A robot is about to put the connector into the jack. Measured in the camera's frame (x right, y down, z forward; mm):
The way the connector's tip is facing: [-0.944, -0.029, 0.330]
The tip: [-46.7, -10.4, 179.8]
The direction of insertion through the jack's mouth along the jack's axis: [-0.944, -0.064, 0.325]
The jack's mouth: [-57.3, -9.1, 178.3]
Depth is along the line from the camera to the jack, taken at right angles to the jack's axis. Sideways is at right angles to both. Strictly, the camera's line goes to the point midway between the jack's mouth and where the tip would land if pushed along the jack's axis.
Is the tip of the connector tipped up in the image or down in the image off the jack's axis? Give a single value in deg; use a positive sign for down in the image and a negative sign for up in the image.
2
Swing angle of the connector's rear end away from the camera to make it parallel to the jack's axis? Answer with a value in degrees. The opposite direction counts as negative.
0
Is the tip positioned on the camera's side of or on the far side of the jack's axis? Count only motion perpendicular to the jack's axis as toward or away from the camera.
Far side
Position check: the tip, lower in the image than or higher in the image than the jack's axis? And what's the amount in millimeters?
2 mm higher
